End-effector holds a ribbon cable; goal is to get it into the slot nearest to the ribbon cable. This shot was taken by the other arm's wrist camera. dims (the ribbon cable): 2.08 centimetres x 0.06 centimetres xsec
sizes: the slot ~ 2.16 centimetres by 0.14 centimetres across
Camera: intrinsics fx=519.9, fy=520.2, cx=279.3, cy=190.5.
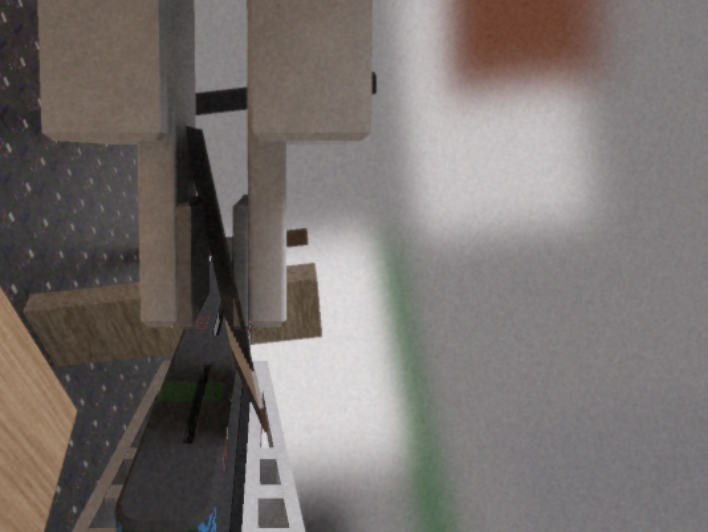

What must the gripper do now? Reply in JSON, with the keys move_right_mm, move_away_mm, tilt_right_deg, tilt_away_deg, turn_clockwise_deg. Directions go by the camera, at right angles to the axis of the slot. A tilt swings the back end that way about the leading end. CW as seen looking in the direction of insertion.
{"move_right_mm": -8.4, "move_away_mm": 1.3, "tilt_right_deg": 10, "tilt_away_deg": -1, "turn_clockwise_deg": 17}

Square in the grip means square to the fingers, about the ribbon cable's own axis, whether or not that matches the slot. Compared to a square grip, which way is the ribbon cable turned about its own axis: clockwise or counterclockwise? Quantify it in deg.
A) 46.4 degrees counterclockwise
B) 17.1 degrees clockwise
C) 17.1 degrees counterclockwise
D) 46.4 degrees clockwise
C

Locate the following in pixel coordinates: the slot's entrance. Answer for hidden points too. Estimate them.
(198, 397)

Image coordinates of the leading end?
(249, 394)

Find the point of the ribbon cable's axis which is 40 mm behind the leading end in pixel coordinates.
(197, 157)

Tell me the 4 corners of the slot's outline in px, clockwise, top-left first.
(203, 363), (211, 363), (191, 442), (182, 442)

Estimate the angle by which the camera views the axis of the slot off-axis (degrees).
56.7 degrees

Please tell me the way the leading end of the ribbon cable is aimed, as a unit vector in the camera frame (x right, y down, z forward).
[0.18, 0.96, 0.21]

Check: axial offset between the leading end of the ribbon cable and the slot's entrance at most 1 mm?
yes

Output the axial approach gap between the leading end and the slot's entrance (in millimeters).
1 mm

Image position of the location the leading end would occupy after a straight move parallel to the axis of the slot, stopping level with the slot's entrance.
(249, 398)

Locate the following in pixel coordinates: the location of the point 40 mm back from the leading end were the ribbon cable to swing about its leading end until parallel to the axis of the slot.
(246, 152)

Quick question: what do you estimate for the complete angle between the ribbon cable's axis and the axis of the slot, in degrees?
10.5 degrees
